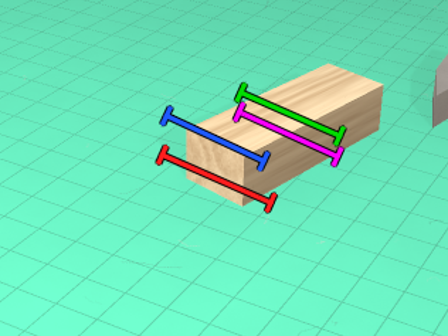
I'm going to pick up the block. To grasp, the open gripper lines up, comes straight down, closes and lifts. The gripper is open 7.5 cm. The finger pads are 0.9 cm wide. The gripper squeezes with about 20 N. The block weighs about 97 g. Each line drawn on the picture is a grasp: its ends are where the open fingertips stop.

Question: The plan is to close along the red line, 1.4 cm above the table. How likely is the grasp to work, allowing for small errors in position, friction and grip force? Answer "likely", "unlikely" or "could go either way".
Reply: unlikely
